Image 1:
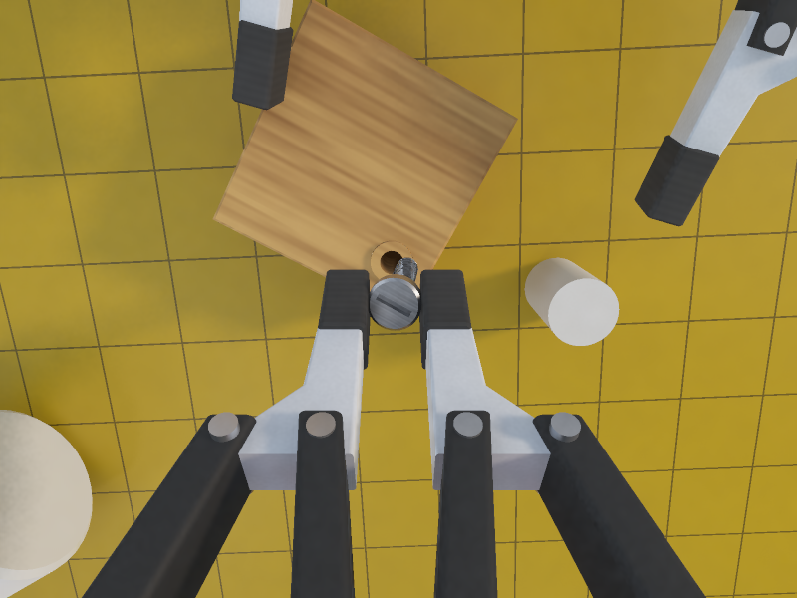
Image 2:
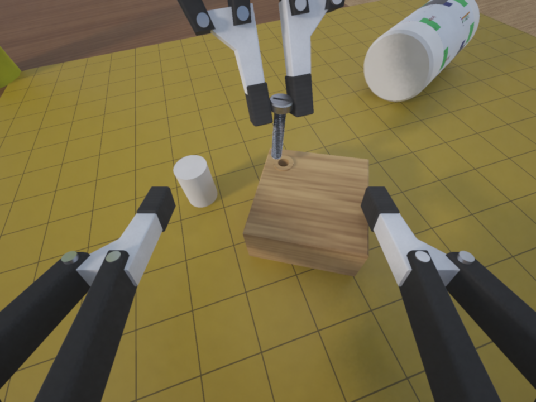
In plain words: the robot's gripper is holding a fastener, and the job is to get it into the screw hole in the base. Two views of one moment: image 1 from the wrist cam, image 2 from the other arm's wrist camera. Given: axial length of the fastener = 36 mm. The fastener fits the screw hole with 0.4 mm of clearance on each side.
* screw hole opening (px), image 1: (391, 262)
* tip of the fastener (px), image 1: (407, 268)
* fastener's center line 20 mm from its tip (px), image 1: (400, 286)
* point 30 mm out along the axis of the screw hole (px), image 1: (390, 290)
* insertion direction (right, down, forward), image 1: [0.00, -0.27, 0.96]
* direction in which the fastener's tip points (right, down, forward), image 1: [0.10, -0.27, 0.96]
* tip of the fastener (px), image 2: (276, 156)
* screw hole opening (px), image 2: (283, 162)
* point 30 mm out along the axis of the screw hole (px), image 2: (283, 120)
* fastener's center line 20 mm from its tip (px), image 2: (278, 127)
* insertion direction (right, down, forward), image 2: [0.06, 0.58, 0.81]
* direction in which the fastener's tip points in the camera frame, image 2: [-0.04, 0.60, 0.80]
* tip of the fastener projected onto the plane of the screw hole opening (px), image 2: (276, 164)
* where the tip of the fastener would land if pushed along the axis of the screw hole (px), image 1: (406, 263)
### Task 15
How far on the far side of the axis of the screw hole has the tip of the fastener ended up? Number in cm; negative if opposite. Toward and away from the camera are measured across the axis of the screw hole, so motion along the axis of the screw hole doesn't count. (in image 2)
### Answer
-0.10
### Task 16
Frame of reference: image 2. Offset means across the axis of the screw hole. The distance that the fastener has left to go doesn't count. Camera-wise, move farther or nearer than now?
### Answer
Farther
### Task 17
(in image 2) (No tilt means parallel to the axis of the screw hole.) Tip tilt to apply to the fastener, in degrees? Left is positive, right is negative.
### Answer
-5°
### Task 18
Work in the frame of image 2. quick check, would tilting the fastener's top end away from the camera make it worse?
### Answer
yes
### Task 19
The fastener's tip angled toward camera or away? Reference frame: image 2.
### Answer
toward
